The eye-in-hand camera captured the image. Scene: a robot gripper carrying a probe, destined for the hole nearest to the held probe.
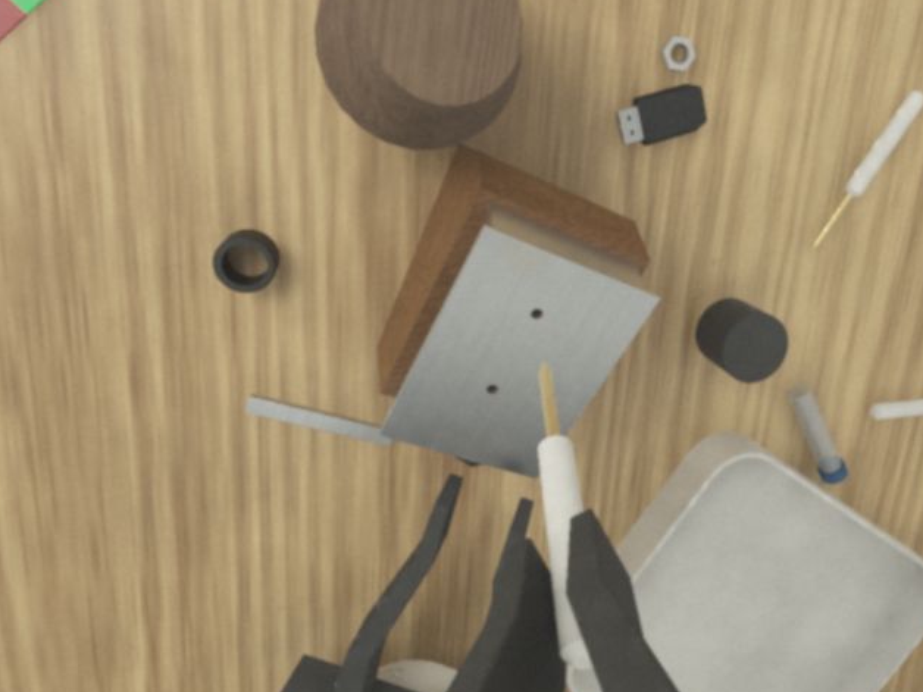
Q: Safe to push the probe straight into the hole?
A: Yes. It's lined up and straight, so guide it straight in.
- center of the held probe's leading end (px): (543, 361)
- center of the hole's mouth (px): (536, 314)
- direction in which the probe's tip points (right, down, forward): [-0.12, -0.58, 0.80]
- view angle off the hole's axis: 35°
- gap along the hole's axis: 24.0 mm
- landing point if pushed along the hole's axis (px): (537, 313)
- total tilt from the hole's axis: 0°
